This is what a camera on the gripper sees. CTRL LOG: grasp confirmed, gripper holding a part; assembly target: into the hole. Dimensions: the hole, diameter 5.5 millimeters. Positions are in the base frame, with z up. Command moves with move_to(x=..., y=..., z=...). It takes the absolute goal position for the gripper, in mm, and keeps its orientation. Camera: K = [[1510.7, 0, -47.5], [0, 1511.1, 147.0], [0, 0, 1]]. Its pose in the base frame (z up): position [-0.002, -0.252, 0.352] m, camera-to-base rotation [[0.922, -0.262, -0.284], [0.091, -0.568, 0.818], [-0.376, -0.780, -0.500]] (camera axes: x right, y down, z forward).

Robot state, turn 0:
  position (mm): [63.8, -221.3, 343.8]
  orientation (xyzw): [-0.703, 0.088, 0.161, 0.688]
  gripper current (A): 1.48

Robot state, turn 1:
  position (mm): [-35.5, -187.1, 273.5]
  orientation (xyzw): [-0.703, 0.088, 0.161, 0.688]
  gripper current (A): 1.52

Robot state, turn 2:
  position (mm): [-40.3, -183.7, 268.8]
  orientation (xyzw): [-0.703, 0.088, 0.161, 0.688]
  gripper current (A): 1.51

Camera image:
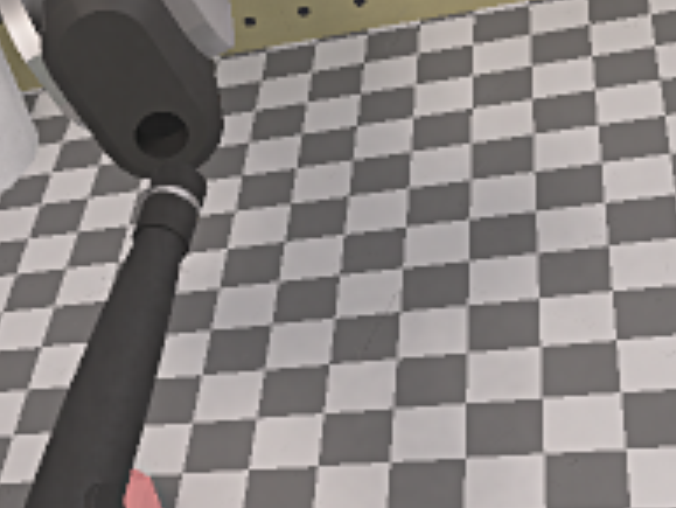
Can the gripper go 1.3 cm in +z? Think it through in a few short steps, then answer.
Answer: Now at [-40.3, -183.7, 268.8]
Move by [0.0, 0.0, 13.0]
x: -40.3 + 0.0 = -40.3
y: -183.7 + 0.0 = -183.7
z: 268.8 + 13.0 = 281.8
So: move_to(x=-40.3, y=-183.7, z=281.8)

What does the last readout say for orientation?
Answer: [-0.703, 0.088, 0.161, 0.688]

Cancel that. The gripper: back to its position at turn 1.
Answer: move_to(x=-35.5, y=-187.1, z=273.5)
